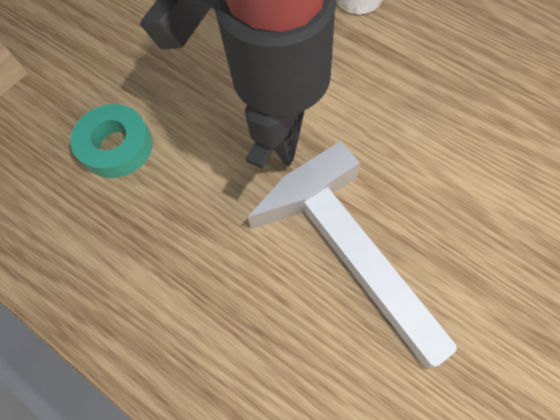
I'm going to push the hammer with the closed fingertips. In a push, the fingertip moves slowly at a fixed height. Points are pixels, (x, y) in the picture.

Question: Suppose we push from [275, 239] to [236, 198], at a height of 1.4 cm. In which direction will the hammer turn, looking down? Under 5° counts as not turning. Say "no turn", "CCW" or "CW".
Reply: CW
